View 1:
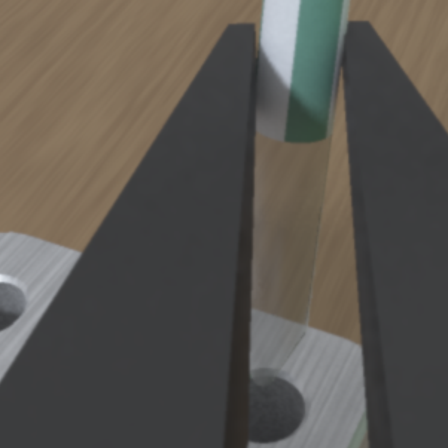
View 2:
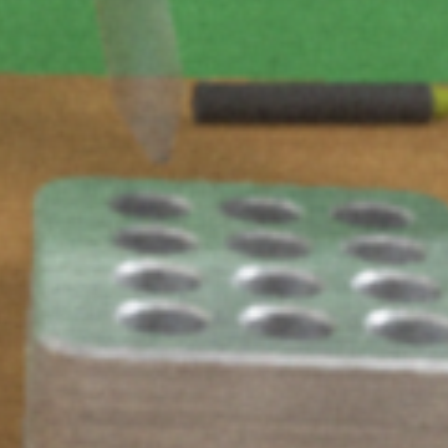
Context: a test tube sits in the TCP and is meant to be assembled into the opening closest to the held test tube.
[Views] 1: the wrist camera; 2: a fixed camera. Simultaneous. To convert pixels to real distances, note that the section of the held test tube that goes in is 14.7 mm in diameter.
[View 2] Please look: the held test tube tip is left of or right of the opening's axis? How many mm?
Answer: 1.7 mm right

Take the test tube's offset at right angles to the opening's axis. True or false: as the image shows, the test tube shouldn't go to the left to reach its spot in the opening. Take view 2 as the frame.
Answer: False

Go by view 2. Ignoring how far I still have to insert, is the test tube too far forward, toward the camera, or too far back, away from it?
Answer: It's too far back.

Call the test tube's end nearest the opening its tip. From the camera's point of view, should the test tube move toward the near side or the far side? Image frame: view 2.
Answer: Toward the near side.

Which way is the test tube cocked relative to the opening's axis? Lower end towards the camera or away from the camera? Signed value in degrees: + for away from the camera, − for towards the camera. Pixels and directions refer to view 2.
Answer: -1

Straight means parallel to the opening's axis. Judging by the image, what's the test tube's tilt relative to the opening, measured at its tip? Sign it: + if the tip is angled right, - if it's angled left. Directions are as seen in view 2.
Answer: 13°

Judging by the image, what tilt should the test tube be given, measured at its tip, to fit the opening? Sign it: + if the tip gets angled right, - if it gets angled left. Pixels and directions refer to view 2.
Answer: -13°
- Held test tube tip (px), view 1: [262, 380]
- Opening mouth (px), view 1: [264, 404]
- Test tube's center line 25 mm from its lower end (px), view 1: [275, 269]
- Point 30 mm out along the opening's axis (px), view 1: [258, 296]
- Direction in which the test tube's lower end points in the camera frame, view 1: [-0.10, 0.94, 0.32]
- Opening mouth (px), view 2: [150, 205]
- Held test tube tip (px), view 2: [161, 160]
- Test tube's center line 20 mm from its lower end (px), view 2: [144, 66]
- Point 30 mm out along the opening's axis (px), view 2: [158, 63]
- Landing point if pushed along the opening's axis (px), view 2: [158, 204]
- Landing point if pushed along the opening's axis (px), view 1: [264, 412]
